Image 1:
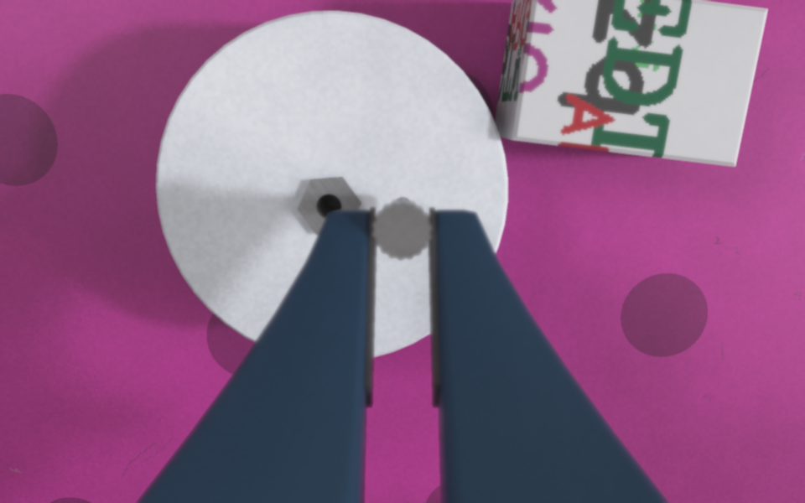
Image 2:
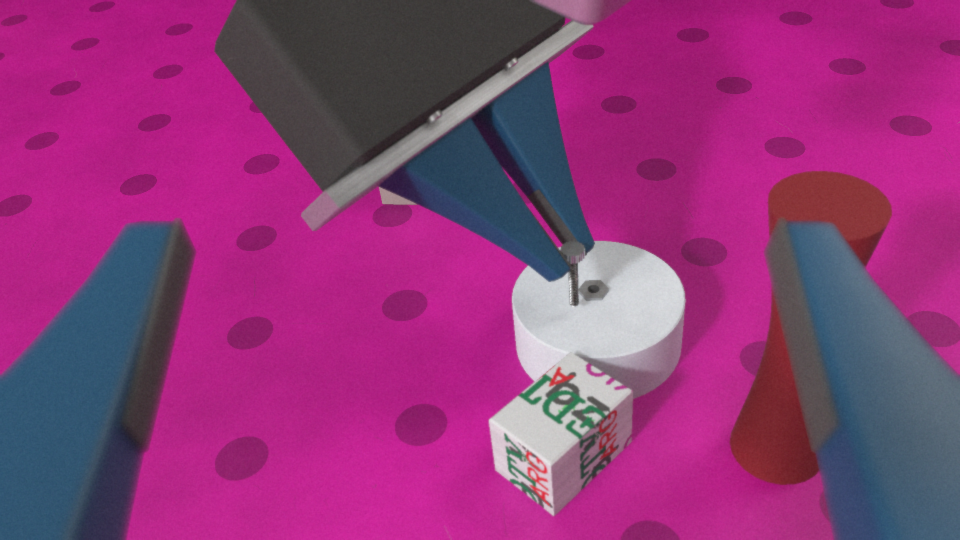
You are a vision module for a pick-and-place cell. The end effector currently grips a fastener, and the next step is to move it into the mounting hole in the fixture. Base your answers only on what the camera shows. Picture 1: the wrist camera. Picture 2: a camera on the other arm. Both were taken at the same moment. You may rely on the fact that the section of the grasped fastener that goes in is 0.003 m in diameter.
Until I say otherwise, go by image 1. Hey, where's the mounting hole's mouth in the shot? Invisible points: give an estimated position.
[328, 206]
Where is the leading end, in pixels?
[402, 206]
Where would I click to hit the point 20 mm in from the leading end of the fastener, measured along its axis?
[402, 228]
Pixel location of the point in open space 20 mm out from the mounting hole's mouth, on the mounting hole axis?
[313, 227]
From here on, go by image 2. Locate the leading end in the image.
[574, 303]
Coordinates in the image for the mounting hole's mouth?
[593, 289]
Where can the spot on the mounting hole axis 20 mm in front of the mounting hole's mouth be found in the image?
[593, 240]
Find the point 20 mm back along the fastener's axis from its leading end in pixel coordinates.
[572, 254]
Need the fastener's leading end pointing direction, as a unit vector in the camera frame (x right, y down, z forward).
[0.09, 0.75, 0.65]
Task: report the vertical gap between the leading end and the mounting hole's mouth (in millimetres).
2.6 mm
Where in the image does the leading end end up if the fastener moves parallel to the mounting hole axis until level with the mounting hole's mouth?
[574, 309]
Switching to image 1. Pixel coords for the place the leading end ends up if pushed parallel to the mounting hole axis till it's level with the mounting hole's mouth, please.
[402, 204]
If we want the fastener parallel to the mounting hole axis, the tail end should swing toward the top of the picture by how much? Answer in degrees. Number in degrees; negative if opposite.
0
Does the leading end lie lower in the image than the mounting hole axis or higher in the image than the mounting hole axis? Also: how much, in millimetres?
Higher, 0.3 mm
